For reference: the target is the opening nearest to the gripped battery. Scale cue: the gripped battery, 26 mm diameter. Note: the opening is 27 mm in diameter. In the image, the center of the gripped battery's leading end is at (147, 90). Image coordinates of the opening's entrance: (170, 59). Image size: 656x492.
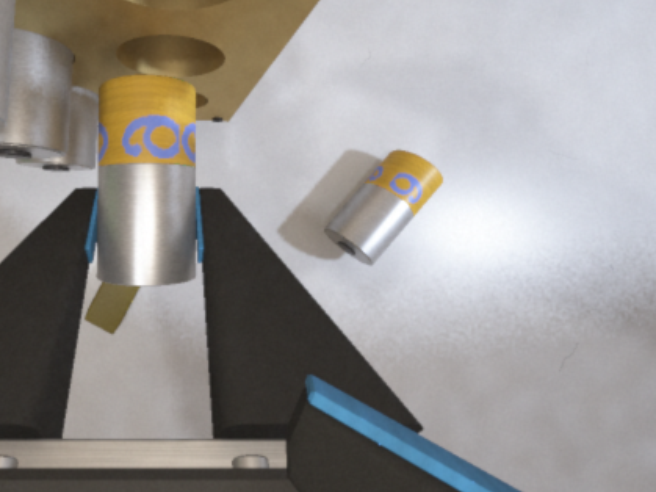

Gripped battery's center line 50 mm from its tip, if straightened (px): (137, 276)
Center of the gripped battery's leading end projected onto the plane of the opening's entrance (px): (148, 70)
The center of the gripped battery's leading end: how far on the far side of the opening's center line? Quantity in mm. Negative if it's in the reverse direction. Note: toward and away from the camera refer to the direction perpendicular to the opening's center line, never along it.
9.1
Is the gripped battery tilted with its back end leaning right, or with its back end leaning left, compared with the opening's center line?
Right
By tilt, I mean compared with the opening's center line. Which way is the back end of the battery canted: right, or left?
It's canted right.
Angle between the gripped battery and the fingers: 44.0 degrees
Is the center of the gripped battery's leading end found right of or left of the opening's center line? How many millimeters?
Left, 5.5 mm
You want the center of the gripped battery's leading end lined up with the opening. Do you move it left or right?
Right
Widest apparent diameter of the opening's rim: 110 px
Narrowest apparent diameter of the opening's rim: 42 px
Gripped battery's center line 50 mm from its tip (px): (146, 277)
